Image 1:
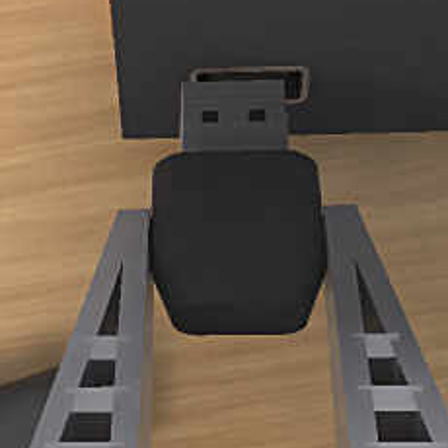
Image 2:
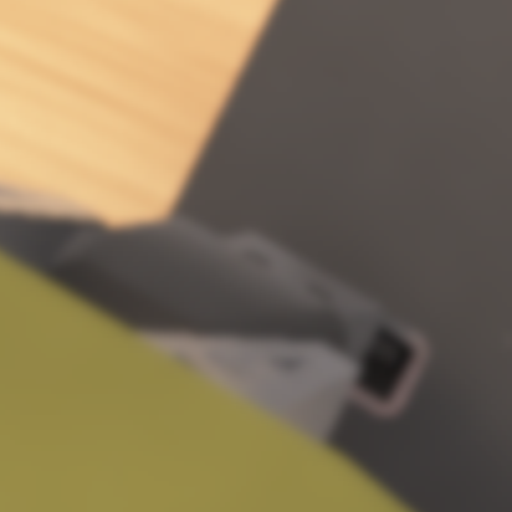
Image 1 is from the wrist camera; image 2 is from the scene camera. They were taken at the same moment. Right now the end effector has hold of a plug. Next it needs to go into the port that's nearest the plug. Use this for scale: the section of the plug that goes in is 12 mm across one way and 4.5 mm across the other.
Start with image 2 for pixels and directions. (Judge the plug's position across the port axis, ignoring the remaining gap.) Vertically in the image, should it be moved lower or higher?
Lower
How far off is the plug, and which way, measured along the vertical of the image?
3.2 mm toward the top
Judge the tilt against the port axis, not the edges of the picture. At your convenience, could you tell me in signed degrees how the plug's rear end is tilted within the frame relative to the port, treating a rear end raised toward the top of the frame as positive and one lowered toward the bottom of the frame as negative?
+2°
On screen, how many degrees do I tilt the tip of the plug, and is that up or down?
2°, up
